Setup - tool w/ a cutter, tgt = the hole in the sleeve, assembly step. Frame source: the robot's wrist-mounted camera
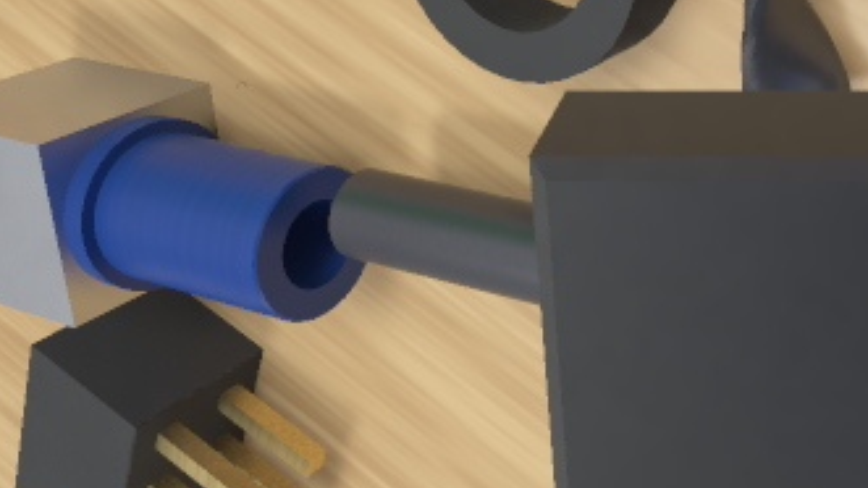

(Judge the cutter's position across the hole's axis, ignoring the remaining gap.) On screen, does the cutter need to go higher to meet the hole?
No
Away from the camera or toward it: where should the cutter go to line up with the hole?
Away from it
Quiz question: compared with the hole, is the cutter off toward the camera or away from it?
Toward it
